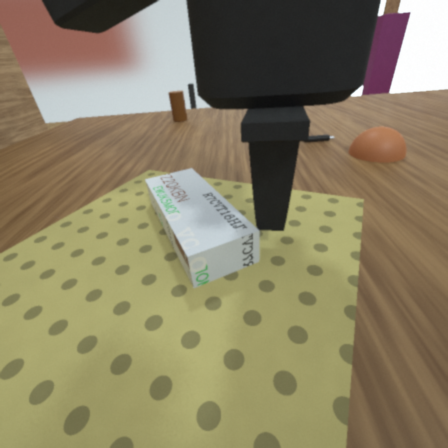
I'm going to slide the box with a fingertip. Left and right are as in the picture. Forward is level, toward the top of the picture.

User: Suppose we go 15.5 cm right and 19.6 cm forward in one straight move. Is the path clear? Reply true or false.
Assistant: false
